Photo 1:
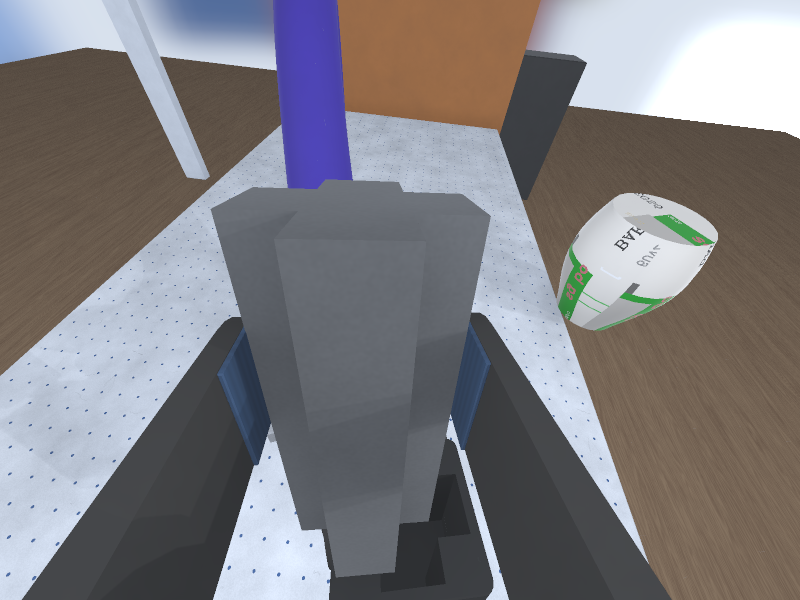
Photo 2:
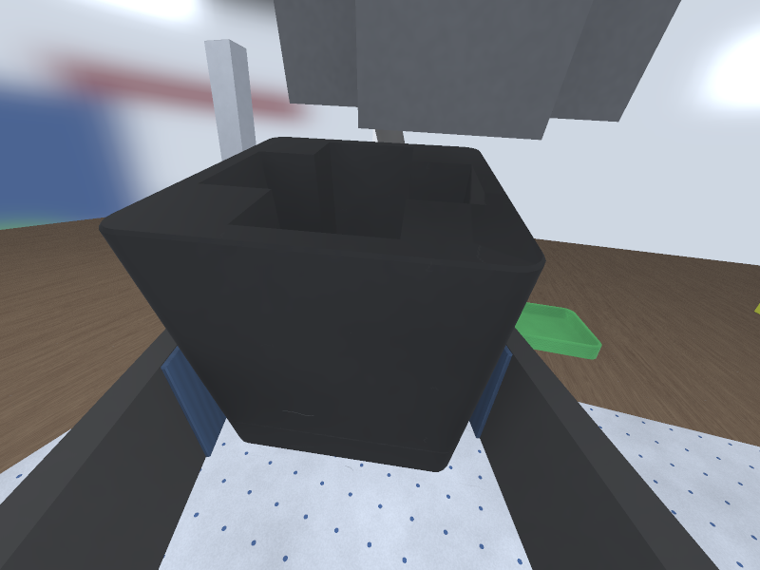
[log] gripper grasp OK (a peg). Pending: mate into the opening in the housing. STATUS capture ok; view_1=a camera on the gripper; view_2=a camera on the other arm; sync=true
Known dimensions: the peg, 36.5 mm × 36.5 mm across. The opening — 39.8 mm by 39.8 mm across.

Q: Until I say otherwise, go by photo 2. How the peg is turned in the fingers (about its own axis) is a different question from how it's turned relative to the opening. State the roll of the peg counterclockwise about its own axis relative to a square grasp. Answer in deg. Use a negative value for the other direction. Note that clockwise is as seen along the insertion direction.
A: -1

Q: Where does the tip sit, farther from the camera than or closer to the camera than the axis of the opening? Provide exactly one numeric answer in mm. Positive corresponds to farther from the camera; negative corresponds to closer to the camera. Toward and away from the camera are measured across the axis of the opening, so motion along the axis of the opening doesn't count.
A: -0.8

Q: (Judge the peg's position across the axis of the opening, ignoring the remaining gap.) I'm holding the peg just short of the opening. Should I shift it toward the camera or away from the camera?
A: I should shift it away from the camera.

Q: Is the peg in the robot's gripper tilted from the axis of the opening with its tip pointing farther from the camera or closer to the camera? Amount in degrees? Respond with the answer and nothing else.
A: farther, 2 degrees

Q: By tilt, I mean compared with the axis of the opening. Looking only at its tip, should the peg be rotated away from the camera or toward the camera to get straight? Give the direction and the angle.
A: Toward the camera, 2°

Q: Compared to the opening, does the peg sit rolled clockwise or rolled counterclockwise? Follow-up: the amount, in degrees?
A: clockwise, 1 degree

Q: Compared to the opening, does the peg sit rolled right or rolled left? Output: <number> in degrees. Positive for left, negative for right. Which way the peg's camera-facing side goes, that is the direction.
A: 1

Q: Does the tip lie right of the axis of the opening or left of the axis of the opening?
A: right

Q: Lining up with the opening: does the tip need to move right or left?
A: left

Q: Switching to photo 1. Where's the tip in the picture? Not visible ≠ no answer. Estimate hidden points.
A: [366, 497]

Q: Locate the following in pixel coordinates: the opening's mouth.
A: [405, 507]

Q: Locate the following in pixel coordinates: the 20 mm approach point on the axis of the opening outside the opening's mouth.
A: [409, 476]

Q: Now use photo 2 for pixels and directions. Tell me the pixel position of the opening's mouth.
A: [351, 172]

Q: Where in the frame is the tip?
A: [443, 102]

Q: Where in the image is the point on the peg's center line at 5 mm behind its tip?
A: [450, 53]

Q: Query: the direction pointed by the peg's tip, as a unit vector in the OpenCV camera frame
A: [-0.03, 0.76, 0.65]

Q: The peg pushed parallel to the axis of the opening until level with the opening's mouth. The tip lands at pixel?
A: [432, 177]

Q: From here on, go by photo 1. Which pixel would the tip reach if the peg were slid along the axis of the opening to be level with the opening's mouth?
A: [367, 511]
